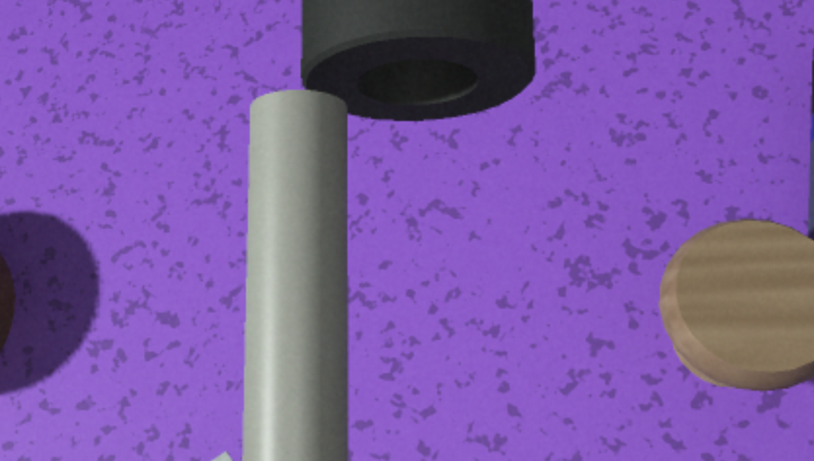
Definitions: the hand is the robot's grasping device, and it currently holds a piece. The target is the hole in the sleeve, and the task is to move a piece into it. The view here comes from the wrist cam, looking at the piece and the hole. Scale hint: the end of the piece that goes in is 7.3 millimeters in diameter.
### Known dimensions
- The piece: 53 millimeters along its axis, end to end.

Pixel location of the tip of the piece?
[298, 108]

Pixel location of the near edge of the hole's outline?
[420, 59]

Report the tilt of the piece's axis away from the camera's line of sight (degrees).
69

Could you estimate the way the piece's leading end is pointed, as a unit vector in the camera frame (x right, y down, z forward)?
[0.01, -0.97, 0.25]

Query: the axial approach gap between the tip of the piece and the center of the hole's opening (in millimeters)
3.0

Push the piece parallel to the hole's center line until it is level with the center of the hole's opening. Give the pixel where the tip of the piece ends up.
[299, 71]

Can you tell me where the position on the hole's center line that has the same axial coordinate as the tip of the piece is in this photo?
[417, 119]

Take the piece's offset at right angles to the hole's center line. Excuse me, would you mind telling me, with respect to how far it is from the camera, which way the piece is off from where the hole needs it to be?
Too near the camera

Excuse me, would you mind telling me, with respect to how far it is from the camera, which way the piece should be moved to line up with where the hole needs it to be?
Farther from the camera
